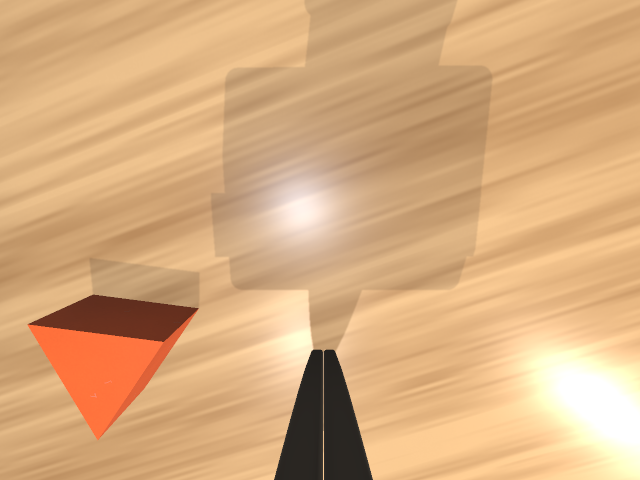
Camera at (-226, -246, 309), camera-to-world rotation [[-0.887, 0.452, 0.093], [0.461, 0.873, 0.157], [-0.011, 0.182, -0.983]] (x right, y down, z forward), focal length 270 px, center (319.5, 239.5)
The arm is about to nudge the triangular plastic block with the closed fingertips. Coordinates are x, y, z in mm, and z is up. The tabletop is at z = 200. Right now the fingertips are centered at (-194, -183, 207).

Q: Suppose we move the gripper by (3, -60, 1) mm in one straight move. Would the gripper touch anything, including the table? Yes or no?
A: No

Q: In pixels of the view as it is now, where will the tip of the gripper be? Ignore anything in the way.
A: (243, 239)

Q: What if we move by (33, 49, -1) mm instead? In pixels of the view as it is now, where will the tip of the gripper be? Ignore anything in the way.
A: (307, 472)

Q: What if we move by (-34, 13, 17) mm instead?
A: (424, 381)

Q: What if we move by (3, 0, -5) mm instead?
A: (316, 356)
